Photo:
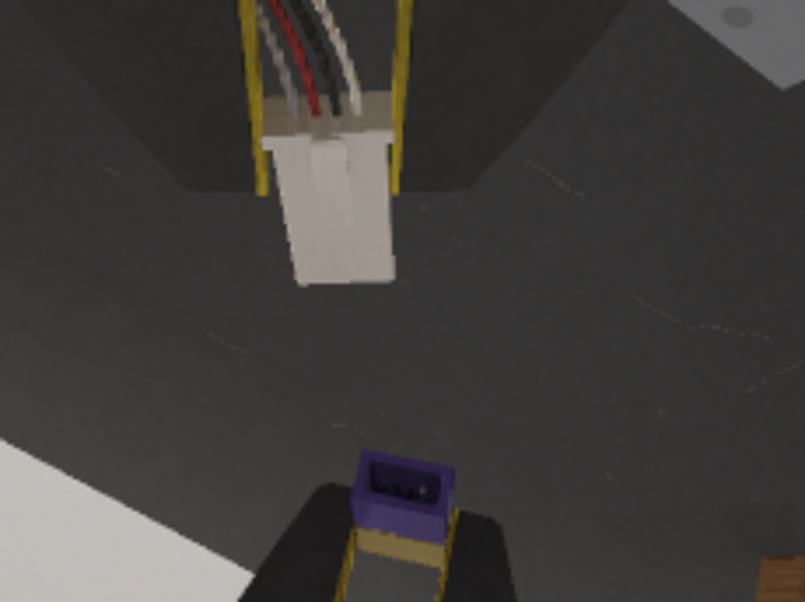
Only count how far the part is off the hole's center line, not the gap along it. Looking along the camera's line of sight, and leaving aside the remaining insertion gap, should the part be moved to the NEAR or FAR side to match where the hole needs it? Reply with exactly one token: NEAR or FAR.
NEAR
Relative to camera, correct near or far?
Near
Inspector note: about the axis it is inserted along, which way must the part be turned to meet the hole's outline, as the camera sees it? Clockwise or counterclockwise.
clockwise
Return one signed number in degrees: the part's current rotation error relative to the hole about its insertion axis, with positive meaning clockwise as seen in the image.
-14
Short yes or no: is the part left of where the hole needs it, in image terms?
Yes
